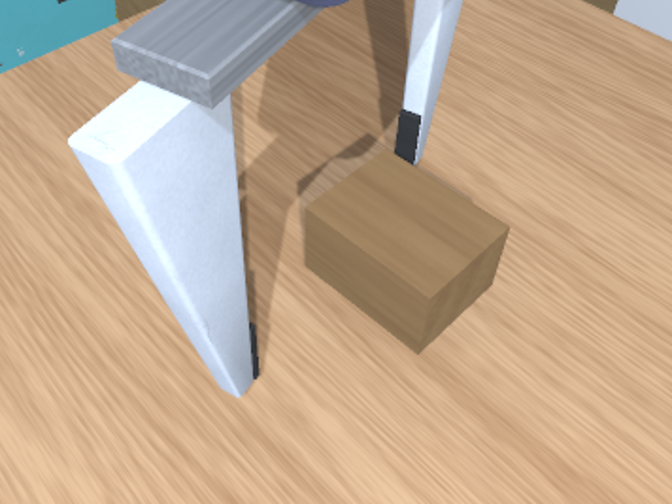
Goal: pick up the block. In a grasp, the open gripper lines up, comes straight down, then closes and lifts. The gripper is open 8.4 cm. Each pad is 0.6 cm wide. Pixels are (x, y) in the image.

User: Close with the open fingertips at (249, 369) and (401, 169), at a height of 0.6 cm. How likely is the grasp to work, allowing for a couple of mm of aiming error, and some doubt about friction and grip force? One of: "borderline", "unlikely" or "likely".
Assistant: likely
